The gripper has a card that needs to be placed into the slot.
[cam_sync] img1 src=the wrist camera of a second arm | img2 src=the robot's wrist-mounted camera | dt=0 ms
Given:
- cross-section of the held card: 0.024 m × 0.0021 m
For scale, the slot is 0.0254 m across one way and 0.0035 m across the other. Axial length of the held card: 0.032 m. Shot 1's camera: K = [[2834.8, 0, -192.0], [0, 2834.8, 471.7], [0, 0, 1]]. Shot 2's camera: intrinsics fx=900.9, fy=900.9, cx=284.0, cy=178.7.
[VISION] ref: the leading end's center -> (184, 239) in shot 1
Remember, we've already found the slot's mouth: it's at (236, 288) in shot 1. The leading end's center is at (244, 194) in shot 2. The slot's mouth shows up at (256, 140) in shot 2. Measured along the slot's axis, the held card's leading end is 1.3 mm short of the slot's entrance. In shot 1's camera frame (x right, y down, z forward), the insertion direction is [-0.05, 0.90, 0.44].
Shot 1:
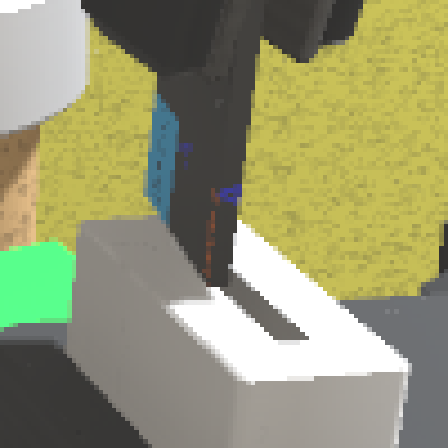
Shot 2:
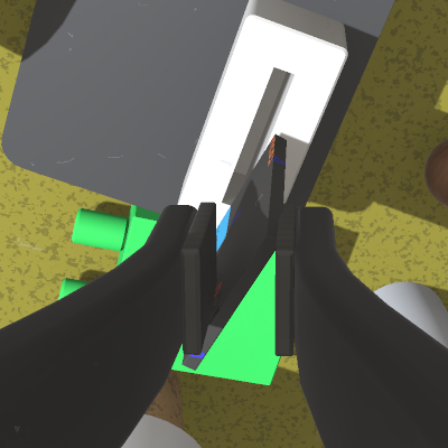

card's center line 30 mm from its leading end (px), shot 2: (230, 297)
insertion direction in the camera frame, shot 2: [0.02, -0.45, 0.90]
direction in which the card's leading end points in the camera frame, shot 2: [0.02, -0.45, 0.90]
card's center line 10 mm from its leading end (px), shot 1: (196, 139)
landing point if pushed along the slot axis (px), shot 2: (245, 190)

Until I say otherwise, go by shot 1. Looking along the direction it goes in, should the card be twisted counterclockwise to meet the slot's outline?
Yes.

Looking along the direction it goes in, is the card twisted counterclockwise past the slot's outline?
No.

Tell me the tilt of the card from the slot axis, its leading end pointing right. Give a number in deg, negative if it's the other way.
0
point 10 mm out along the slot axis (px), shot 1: (249, 185)

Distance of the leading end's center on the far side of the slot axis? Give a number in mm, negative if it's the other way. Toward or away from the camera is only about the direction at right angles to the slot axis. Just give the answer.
+8
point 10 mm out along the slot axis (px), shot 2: (253, 167)

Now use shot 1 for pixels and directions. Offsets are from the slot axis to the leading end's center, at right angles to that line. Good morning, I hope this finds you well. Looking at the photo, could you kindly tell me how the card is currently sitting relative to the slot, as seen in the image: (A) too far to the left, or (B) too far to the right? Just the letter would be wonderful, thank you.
A
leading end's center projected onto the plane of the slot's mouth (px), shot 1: (183, 252)
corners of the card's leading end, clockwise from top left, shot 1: (143, 195), (164, 195), (229, 288), (206, 288)

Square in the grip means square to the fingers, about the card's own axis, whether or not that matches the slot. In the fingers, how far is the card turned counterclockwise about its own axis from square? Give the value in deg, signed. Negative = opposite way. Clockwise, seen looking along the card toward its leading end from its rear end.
-30
